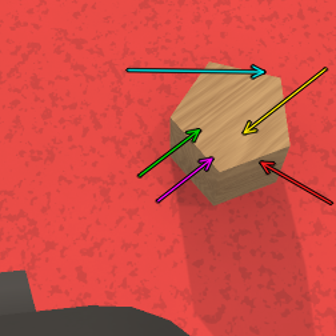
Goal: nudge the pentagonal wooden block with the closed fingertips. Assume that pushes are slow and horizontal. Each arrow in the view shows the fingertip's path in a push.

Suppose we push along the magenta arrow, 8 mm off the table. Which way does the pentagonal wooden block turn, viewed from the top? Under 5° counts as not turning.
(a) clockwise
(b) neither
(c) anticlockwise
b
